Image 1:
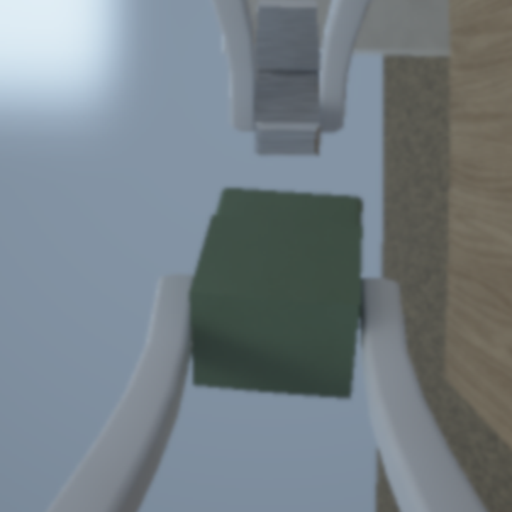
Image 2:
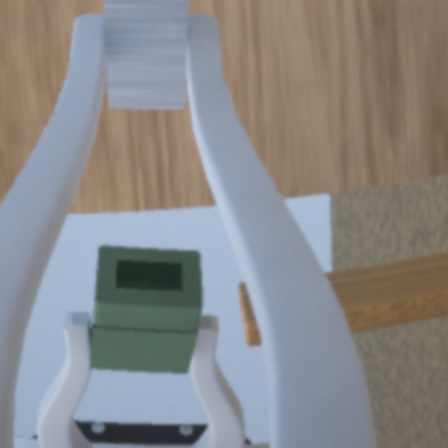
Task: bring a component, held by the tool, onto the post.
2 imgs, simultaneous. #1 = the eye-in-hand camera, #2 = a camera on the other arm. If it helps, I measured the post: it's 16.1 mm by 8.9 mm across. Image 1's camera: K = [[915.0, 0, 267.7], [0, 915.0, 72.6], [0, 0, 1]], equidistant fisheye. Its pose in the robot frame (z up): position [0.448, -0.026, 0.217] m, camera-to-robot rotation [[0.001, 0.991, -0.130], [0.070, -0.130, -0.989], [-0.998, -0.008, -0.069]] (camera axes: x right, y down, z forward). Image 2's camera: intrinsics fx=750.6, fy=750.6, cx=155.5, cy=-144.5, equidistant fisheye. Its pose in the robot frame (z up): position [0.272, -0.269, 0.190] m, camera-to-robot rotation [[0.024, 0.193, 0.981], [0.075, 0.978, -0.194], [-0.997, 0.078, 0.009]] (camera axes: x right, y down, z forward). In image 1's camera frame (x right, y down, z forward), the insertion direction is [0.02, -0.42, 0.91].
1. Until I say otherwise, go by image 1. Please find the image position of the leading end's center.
(290, 233)

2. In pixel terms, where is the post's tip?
(287, 141)

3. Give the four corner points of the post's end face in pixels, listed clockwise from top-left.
(259, 129), (315, 131), (314, 153), (259, 152)

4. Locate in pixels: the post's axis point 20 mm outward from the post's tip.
(287, 184)

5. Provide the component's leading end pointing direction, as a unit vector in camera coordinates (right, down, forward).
[0.11, -0.41, 0.91]

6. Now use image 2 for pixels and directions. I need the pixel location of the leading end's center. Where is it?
(149, 275)

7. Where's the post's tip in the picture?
(147, 99)

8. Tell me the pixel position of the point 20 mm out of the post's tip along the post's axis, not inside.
(147, 164)

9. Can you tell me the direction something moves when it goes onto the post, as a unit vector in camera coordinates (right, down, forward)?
[0.00, -0.93, -0.36]

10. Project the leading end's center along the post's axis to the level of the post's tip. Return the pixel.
(148, 126)

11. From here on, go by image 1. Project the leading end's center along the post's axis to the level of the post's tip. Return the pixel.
(289, 109)

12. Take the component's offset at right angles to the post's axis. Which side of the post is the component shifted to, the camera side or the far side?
The camera side, 9 mm.

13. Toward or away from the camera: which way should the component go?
Away from the camera

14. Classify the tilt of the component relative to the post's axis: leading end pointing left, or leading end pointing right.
Right
